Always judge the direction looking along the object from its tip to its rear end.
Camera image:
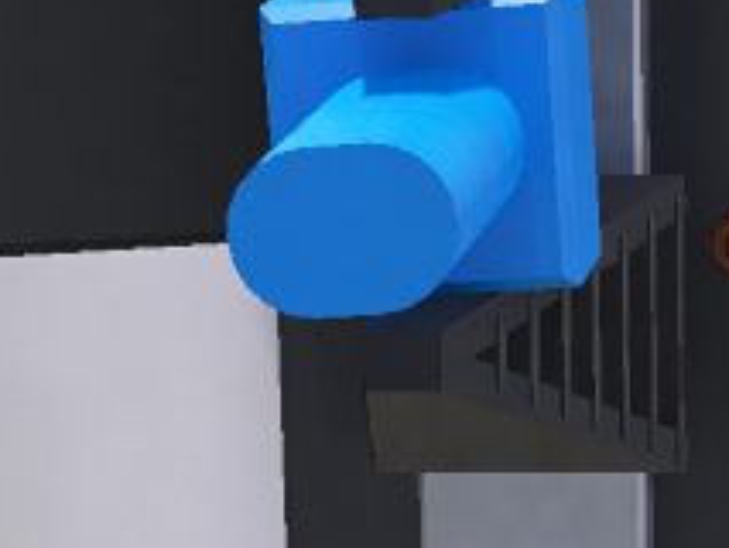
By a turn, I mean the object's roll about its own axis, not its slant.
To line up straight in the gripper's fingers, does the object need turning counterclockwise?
no
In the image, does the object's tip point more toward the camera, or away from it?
toward
